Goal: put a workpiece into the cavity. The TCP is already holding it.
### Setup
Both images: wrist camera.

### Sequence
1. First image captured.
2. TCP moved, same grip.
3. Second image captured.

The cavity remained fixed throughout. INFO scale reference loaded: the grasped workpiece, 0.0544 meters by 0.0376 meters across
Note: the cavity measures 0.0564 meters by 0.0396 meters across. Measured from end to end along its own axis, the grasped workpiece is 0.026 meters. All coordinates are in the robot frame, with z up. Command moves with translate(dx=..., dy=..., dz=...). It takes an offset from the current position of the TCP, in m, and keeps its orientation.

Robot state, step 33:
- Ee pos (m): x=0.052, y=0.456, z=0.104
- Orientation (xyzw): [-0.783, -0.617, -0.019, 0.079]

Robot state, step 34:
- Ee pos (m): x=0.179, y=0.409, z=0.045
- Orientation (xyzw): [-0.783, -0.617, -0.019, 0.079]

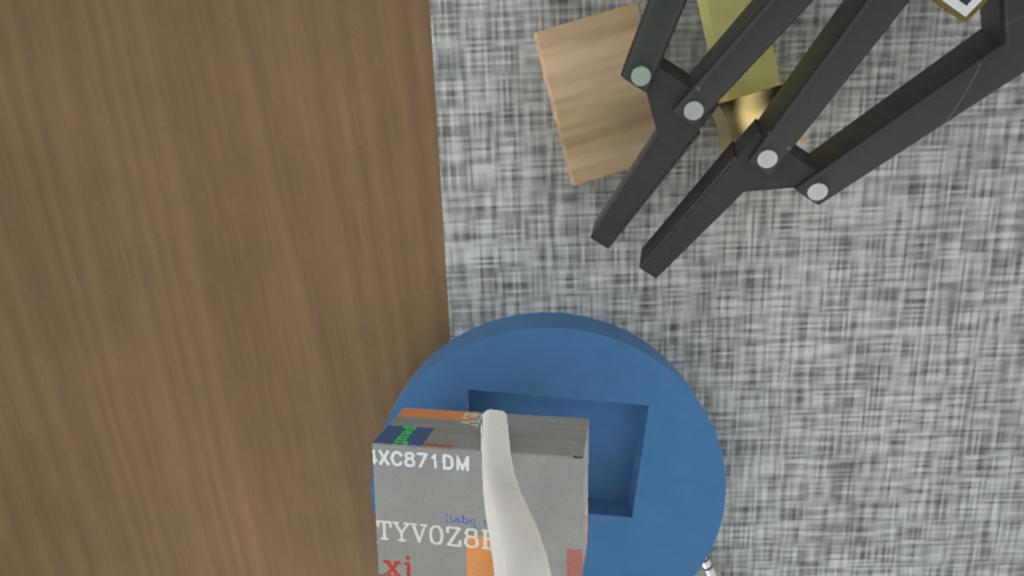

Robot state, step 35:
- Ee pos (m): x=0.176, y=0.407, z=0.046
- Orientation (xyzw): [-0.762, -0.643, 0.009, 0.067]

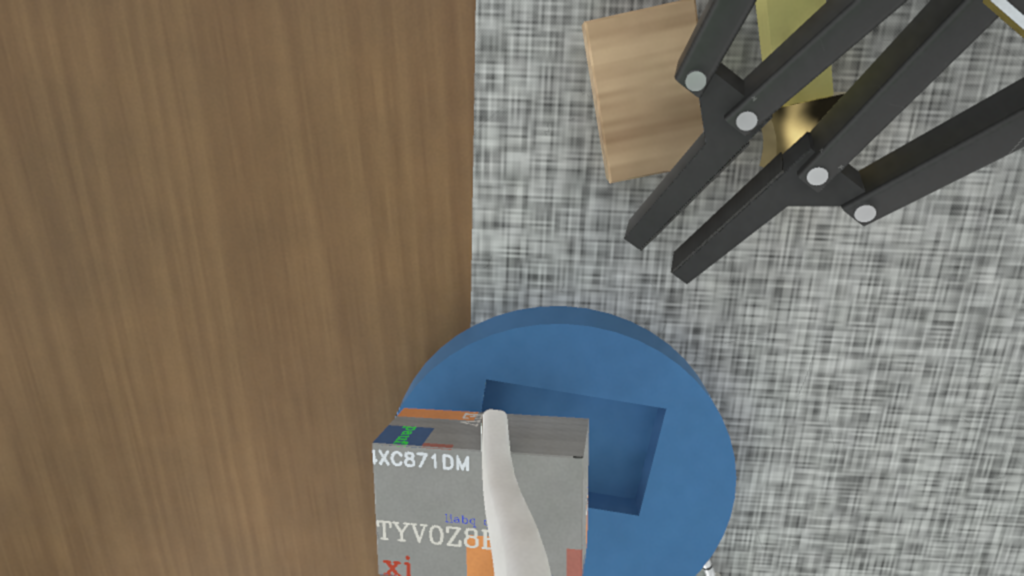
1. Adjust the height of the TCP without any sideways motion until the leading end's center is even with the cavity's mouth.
translate(dx=0.000, dy=0.000, dz=-0.016)
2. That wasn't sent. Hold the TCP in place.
translate(dx=0.000, dy=0.000, dz=0.000)
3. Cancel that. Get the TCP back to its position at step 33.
translate(dx=-0.124, dy=0.049, dz=0.058)
